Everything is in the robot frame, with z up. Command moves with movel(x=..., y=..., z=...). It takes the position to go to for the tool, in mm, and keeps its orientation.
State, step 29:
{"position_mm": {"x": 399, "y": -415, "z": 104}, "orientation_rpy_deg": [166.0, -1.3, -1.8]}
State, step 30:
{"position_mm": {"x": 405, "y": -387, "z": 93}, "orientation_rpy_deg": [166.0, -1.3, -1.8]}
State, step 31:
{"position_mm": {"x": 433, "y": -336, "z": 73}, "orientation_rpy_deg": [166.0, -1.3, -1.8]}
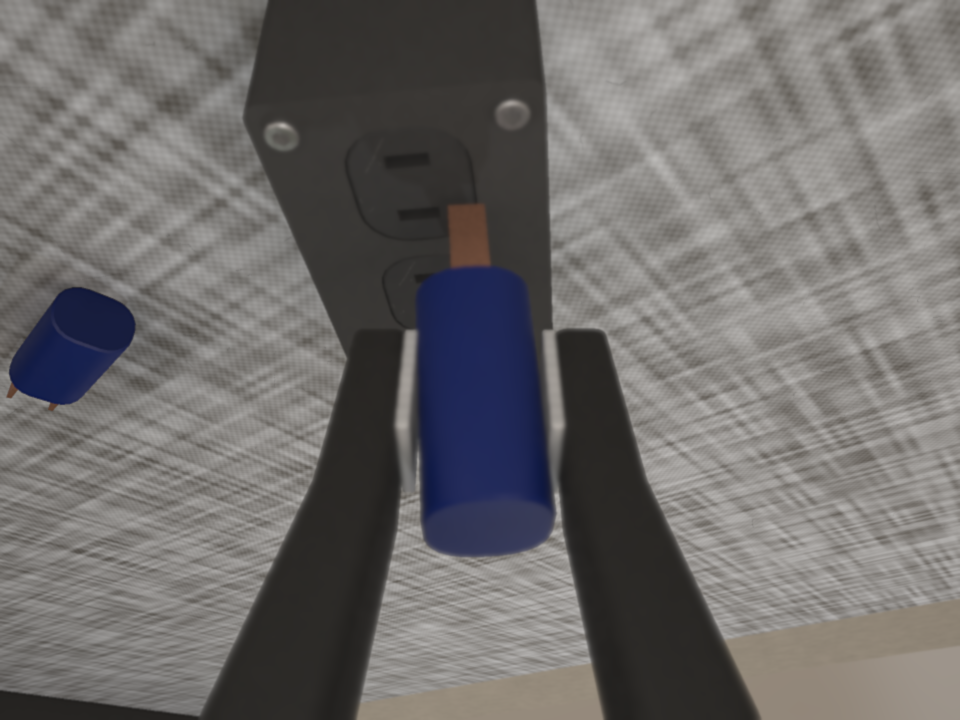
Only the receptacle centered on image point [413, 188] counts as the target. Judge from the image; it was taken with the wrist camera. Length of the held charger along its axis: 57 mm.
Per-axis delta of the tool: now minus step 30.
{"x": 28, "y": 51, "z": -20}
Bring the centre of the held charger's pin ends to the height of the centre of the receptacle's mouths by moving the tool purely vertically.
movel(x=433, y=-336, z=70)
